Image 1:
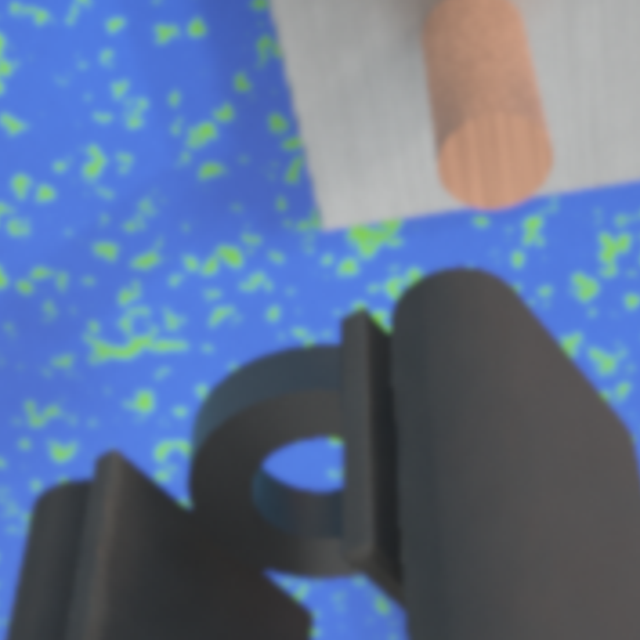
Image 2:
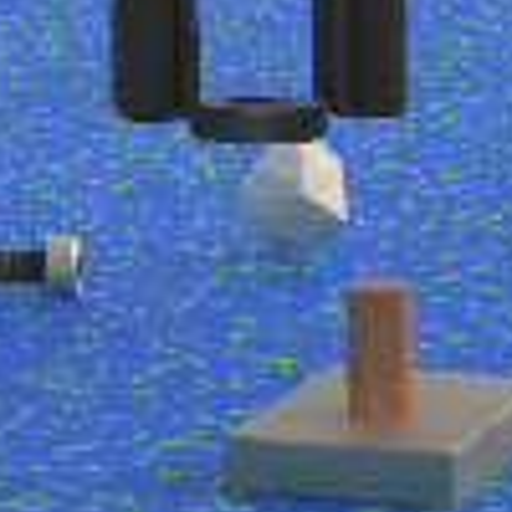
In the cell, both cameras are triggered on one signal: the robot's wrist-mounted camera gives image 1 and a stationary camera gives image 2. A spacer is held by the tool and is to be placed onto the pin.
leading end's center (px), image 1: (323, 441)
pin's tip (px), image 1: (495, 163)
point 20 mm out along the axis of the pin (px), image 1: (532, 369)
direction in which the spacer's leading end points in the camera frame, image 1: [-0.02, -0.69, 0.72]
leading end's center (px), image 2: (257, 136)
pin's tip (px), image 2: (378, 284)
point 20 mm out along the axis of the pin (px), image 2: (375, 120)
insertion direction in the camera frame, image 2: [0.02, 1.00, 0.05]
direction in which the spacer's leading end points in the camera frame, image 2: [0.00, 1.00, 0.02]
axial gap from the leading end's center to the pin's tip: 18.2 mm
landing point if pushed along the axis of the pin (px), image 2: (259, 285)
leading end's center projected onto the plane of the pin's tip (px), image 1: (318, 254)
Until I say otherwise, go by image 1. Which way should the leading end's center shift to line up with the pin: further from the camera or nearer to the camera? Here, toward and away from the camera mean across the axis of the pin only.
nearer
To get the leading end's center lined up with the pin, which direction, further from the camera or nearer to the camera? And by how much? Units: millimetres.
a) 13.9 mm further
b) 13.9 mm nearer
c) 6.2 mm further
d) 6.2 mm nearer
d
